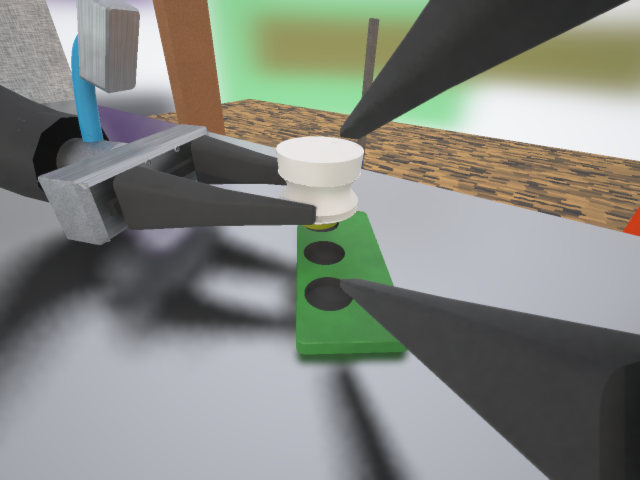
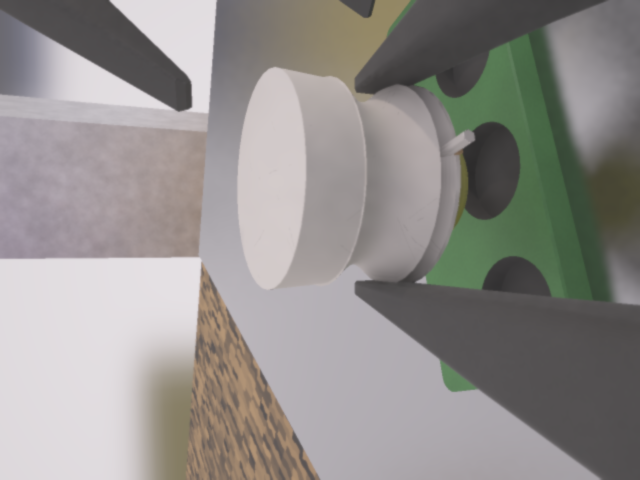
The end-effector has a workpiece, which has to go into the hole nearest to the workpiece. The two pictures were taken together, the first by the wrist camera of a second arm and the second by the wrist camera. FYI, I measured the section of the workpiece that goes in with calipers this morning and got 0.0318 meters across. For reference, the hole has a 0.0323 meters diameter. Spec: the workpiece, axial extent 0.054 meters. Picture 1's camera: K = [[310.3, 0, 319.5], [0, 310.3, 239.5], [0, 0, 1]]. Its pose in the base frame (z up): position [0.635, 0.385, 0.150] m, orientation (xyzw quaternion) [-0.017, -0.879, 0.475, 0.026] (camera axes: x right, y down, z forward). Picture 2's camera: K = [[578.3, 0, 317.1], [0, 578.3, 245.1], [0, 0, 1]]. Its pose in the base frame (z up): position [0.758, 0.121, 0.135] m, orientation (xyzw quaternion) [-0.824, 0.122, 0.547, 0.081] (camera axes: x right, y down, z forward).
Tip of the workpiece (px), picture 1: [318, 219]
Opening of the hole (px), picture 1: [324, 252]
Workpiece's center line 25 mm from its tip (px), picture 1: [318, 188]
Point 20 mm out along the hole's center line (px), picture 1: [325, 230]
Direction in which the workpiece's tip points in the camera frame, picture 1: [-0.03, 0.84, 0.55]
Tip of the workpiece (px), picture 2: [436, 188]
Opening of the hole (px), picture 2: [485, 171]
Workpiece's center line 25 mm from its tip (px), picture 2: [362, 184]
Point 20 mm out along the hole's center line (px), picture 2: [434, 168]
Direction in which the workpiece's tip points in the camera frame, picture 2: [0.92, 0.00, 0.39]
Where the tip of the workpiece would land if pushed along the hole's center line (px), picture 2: [501, 191]
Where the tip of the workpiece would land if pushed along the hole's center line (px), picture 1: [317, 245]

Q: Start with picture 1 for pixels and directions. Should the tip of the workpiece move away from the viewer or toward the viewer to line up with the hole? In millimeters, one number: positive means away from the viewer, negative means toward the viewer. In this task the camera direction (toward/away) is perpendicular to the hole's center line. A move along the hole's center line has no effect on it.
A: -9

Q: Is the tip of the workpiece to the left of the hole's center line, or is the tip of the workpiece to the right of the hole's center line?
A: Left

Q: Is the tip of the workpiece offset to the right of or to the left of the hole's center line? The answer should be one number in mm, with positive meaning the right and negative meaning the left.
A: -6

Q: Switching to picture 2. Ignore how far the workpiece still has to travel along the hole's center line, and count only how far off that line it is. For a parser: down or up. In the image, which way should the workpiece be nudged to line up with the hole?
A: up

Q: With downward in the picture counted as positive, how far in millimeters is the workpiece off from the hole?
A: +6 mm
